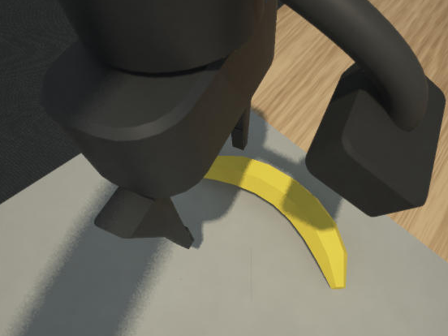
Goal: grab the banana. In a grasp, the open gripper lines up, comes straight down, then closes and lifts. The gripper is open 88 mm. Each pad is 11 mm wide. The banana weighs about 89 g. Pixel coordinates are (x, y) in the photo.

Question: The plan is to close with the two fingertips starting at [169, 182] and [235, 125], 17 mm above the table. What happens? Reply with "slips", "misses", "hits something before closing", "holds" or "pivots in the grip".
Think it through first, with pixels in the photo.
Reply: Way in: clear.
Between the pads: nothing. They close 2 mm short of it.
Answer: misses
